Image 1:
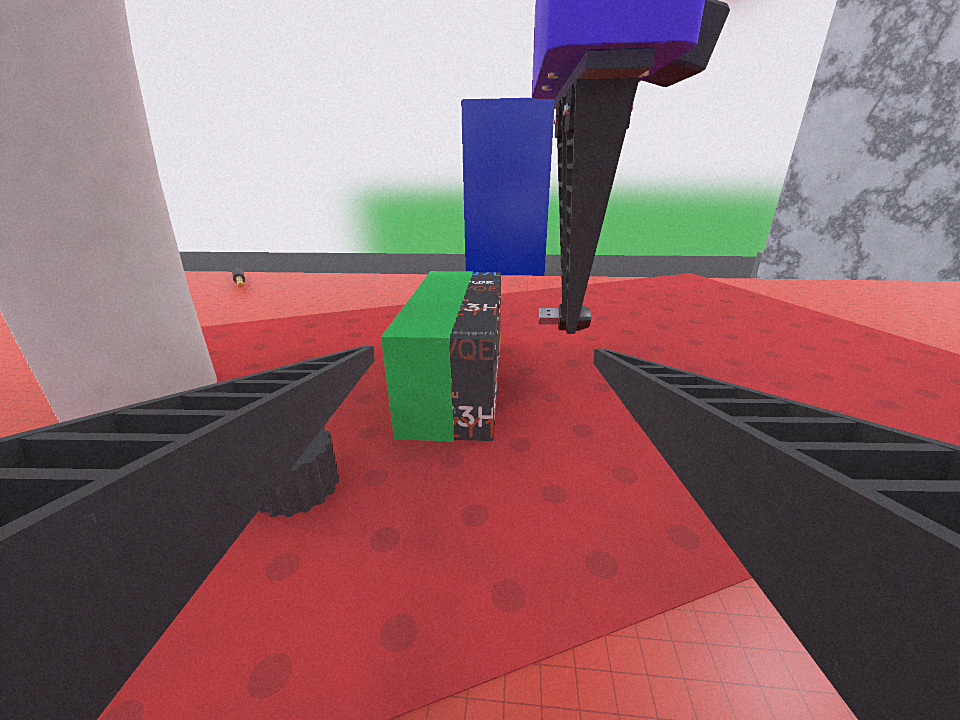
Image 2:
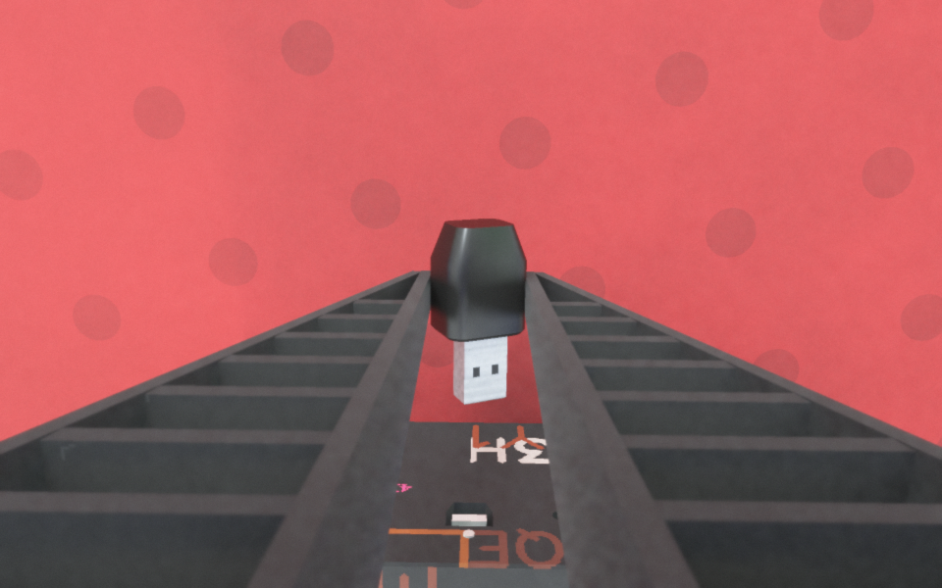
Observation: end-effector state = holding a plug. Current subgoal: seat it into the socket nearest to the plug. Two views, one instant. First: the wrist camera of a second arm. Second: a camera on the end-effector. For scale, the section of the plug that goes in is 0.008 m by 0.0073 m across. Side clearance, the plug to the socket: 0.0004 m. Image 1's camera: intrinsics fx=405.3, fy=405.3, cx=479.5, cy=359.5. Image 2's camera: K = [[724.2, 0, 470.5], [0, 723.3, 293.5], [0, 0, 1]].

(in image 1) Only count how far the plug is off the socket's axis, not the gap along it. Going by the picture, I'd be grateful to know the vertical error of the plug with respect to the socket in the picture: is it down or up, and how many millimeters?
Up, 0.9 mm

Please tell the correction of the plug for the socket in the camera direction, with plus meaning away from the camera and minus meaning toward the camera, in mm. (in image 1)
+1.4 mm

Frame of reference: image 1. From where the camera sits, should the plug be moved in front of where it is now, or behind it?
behind
